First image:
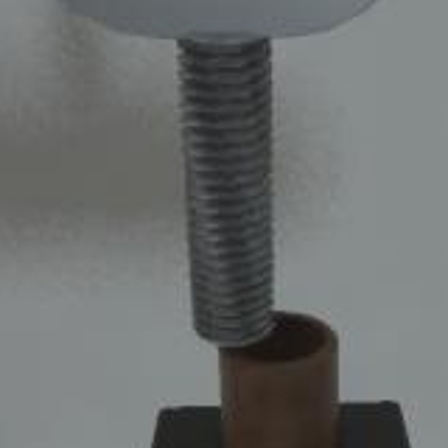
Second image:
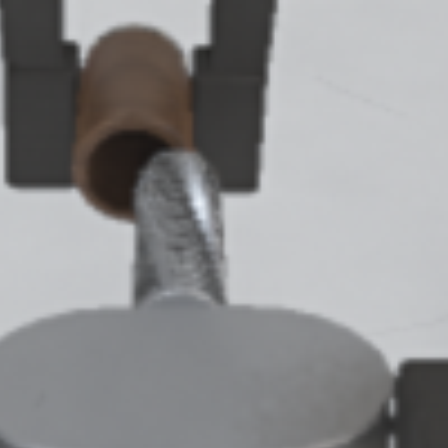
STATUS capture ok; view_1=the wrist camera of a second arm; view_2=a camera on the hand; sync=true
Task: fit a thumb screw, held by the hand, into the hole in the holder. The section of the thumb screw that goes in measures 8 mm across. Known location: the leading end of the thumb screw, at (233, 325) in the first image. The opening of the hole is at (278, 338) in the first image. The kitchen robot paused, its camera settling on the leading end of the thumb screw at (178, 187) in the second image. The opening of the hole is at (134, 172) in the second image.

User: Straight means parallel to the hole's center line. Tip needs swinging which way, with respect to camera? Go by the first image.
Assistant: Toward the camera.
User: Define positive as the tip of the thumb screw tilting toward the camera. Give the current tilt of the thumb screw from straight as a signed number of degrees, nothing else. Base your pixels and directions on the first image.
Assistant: -5
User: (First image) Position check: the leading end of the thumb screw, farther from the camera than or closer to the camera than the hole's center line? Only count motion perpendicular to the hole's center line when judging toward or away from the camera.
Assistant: Farther
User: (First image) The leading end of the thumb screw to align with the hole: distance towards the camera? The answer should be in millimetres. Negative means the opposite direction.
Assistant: +1.1
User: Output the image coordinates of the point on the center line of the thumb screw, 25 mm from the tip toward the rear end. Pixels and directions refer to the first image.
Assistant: (225, 72)
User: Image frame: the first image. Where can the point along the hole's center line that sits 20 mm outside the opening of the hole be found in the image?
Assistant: (273, 136)
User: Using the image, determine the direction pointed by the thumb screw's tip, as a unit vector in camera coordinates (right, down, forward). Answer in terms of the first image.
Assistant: [-0.02, 0.84, 0.54]
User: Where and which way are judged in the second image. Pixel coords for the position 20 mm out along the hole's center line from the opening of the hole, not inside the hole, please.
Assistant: (132, 282)
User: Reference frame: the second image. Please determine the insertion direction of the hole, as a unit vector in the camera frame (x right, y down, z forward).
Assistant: [-0.04, -0.49, 0.87]
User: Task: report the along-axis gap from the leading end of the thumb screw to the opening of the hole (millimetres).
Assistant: 0.9 mm
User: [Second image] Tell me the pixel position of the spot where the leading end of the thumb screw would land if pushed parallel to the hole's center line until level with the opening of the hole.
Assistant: (178, 182)
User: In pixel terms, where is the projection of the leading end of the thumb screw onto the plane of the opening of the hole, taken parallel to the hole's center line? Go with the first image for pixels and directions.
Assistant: (233, 333)
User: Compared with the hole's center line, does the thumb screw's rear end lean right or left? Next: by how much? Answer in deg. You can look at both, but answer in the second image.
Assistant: Left, 1°
